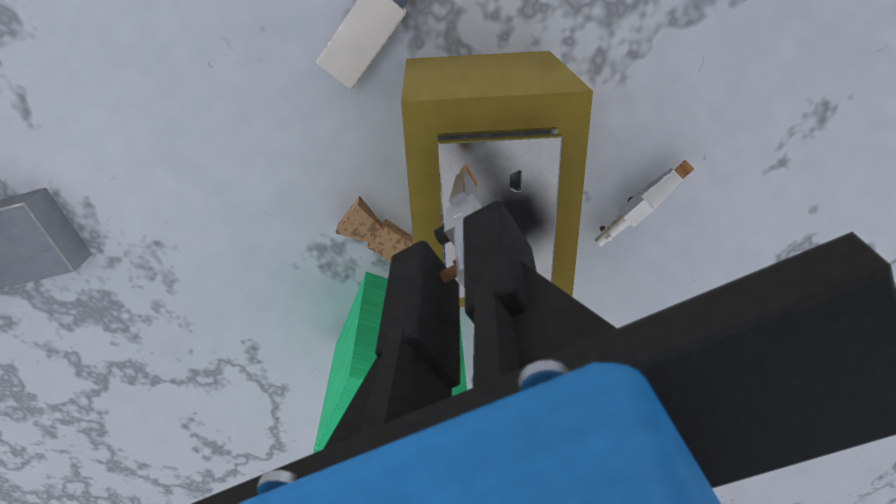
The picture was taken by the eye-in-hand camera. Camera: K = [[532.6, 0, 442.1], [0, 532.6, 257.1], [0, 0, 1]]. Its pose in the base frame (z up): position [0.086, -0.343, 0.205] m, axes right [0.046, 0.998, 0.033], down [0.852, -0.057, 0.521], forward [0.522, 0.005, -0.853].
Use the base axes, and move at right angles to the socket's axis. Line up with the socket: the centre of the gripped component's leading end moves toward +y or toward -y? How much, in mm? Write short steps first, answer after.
Move to the right ≈ 11.9 mm, along [-0.26, 0.97, 0.00]
Move away from the viewer ≈ 11.1 mm, along [0.97, 0.26, 0.00]
y: 11.9 × 0.97 + 11.1 × 0.26 = 14.4 mm
=> +y, 14.4 mm
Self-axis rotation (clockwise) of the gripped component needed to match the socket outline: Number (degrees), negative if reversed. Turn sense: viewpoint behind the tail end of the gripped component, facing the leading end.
30
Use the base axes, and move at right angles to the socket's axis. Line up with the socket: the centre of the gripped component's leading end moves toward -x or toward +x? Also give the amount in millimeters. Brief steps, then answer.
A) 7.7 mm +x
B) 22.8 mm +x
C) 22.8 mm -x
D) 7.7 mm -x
Move to the right ≈ 11.9 mm, along [-0.26, 0.97, 0.00]
Move away from the viewer ≈ 11.1 mm, along [0.97, 0.26, 0.00]
x: 11.9 × -0.26 + 11.1 × 0.97 = 7.7 mm
=> A
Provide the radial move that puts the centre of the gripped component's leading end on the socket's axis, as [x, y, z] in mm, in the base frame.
[7.7, 14.3, 0.0]
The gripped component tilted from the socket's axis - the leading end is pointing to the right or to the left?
right
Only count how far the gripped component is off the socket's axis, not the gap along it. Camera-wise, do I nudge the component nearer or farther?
farther
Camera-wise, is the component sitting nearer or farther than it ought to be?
nearer
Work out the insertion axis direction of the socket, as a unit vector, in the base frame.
[0.00, 0.00, -1.00]
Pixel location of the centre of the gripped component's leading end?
[467, 174]
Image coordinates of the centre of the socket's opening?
[515, 181]
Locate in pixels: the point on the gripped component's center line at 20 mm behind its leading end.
[467, 210]
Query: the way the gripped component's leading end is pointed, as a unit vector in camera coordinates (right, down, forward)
[0.04, -0.53, 0.85]
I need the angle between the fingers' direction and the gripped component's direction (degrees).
3°
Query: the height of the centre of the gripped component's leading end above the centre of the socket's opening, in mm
11.4 mm
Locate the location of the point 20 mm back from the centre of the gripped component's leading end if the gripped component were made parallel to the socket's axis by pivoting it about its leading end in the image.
[473, 209]
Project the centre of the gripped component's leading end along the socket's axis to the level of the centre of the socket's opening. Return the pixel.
[464, 158]
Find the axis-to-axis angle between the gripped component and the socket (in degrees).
4°
